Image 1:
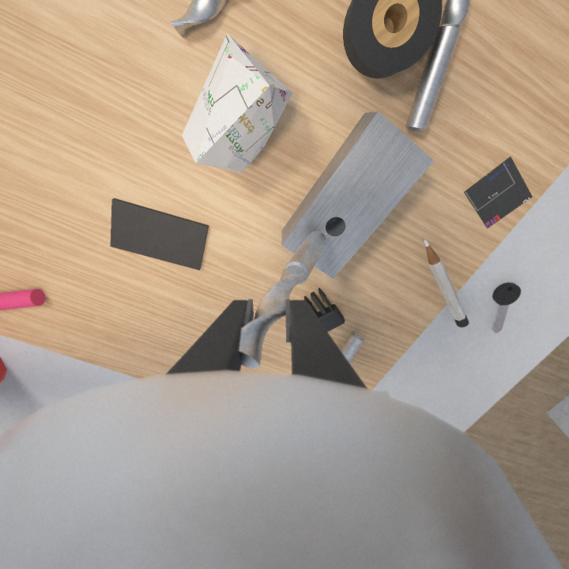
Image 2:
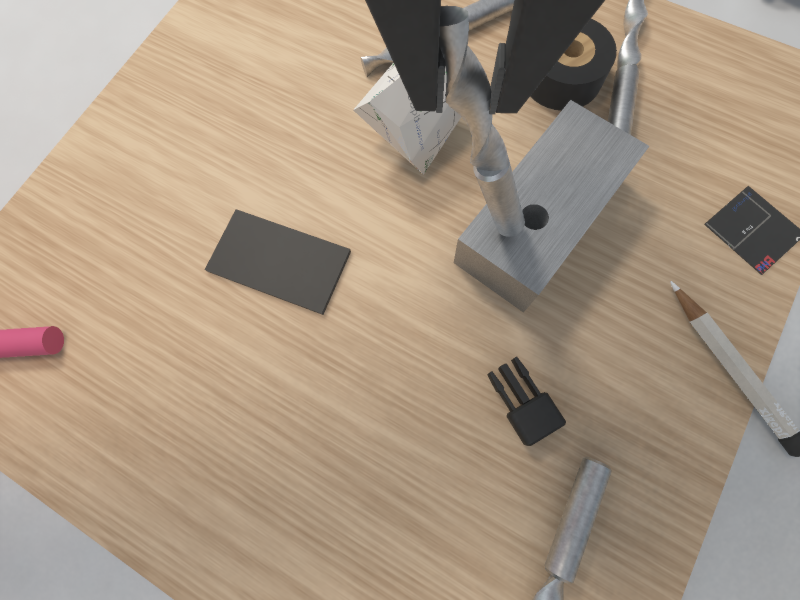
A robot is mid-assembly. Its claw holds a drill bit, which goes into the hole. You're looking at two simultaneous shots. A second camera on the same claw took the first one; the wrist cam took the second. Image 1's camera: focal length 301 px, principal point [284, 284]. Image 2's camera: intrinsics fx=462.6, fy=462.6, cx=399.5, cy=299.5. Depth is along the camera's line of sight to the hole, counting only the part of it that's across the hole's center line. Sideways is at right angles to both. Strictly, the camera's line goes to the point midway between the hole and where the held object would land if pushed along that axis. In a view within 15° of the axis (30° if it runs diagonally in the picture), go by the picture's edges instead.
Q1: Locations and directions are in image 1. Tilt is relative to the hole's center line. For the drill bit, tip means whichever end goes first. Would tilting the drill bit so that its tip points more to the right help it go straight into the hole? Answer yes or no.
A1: no

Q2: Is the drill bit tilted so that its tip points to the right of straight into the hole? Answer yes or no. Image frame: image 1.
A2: yes

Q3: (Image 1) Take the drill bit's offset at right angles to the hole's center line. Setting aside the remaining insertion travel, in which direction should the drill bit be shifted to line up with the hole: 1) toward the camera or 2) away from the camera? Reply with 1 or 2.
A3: 1

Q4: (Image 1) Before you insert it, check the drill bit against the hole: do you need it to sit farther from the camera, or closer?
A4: Closer
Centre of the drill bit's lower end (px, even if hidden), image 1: [317, 239]
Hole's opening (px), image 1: [335, 226]
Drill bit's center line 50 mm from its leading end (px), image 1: [294, 275]
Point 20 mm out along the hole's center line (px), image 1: [340, 237]
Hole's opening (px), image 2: [534, 216]
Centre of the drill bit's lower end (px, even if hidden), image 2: [510, 224]
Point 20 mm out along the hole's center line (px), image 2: [546, 195]
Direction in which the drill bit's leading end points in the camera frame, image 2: [0.35, 0.27, 0.90]
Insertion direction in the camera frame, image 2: [0.05, 0.27, 0.96]
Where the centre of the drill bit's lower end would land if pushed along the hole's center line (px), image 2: [508, 229]
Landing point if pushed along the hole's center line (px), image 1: [316, 237]
